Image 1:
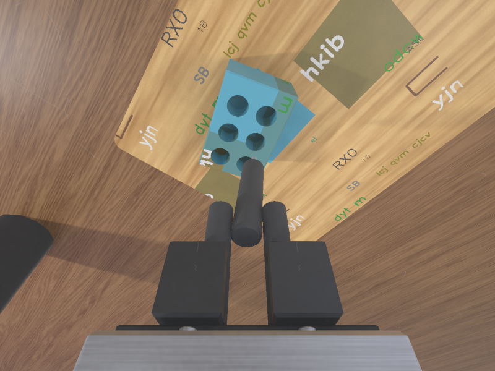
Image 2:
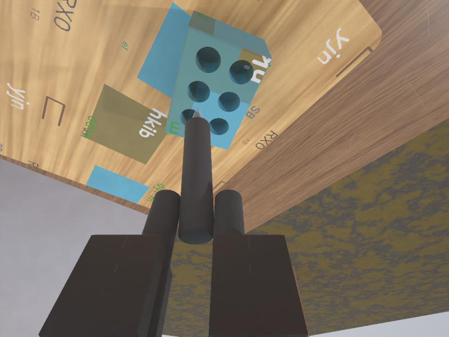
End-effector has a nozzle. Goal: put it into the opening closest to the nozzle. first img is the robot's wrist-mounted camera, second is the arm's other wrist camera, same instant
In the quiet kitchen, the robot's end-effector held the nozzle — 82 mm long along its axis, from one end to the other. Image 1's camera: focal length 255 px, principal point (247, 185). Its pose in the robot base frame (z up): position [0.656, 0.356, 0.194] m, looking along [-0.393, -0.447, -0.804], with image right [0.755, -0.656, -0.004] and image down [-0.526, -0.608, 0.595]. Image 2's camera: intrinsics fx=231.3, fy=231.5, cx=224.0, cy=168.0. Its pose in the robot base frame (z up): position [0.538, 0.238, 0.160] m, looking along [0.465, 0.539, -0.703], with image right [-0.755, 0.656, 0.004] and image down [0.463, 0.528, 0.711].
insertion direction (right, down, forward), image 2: [0.00, -0.71, 0.70]
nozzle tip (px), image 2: (197, 108)
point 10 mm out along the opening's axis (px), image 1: (255, 148)
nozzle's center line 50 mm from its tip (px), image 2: (197, 172)
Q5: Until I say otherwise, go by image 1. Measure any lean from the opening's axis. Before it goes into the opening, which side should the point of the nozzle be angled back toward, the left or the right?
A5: It should be angled back toward the left.
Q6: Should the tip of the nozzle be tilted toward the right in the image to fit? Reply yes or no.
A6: no
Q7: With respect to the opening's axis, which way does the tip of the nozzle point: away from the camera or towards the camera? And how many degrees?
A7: away, 5°
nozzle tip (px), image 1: (254, 157)
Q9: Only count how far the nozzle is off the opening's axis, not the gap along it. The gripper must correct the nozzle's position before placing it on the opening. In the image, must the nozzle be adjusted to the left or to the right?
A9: To the right
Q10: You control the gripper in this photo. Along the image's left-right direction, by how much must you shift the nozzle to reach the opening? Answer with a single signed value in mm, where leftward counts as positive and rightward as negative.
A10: -1.3 mm
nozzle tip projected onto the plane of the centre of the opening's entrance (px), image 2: (200, 91)
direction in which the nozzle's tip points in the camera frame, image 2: [-0.07, -0.77, 0.64]
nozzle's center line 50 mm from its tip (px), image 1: (250, 196)
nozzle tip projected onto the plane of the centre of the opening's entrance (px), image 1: (253, 142)
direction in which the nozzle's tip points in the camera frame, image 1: [0.07, -0.52, 0.85]
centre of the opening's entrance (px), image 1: (255, 142)
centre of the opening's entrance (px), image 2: (198, 92)
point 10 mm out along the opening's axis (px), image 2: (197, 99)
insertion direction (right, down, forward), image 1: [0.00, -0.59, 0.80]
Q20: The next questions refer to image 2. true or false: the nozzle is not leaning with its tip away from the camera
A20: true
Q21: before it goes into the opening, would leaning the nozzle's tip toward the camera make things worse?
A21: yes
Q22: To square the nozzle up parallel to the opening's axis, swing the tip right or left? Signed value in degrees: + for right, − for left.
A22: 5
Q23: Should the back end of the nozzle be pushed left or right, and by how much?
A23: Left, 5°
